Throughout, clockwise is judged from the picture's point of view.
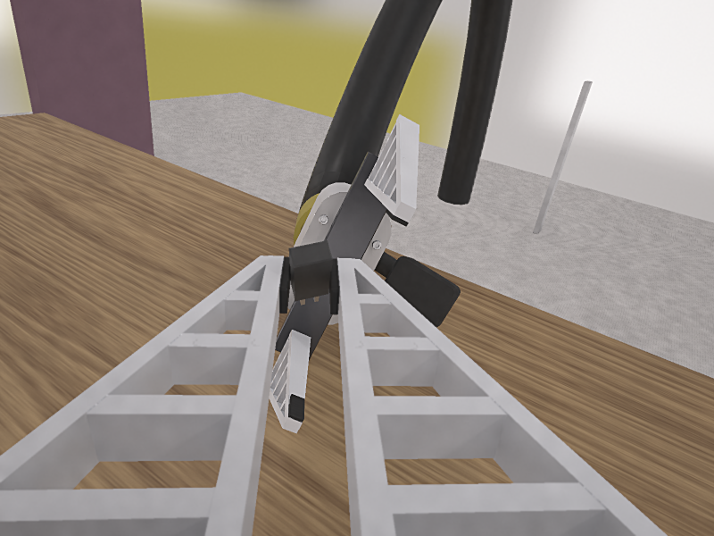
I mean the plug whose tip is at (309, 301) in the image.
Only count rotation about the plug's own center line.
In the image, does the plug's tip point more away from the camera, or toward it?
Away
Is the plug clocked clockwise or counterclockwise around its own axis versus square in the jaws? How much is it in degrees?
15° counterclockwise
